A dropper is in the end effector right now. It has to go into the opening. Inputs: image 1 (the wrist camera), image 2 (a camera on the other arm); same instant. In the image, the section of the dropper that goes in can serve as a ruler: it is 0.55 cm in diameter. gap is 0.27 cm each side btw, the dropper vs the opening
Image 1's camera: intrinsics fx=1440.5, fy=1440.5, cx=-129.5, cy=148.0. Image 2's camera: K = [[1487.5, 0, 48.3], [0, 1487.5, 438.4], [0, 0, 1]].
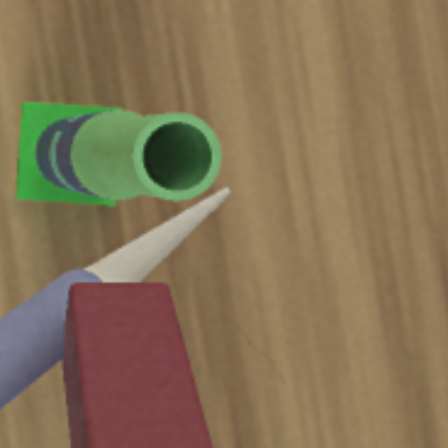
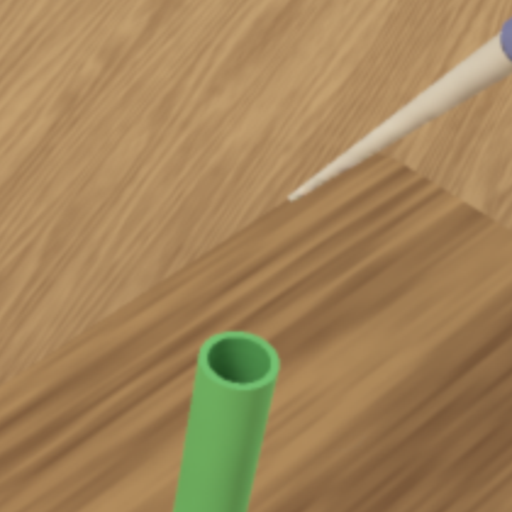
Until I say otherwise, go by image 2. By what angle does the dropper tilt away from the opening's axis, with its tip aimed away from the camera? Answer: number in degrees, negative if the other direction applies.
13
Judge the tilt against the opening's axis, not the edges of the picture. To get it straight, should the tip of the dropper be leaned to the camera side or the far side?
Lean it 13° to the camera side.
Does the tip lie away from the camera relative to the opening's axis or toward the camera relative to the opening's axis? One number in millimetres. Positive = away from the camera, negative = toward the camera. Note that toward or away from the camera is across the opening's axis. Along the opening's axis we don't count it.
3.4
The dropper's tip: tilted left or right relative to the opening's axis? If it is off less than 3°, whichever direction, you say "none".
Left
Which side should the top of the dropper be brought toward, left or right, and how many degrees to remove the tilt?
Left, 32°
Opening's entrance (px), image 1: (177, 156)
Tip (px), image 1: (226, 191)
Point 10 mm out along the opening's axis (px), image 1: (189, 156)
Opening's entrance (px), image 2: (239, 360)
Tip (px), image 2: (291, 198)
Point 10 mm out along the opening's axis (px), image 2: (247, 318)
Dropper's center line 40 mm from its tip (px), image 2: (479, 71)
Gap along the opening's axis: 34.1 mm
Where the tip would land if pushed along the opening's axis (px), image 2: (259, 349)
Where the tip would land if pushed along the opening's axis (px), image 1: (177, 185)
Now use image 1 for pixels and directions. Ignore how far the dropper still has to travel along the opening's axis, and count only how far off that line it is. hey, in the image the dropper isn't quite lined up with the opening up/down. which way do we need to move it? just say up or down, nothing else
up
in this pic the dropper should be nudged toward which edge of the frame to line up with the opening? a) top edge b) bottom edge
a
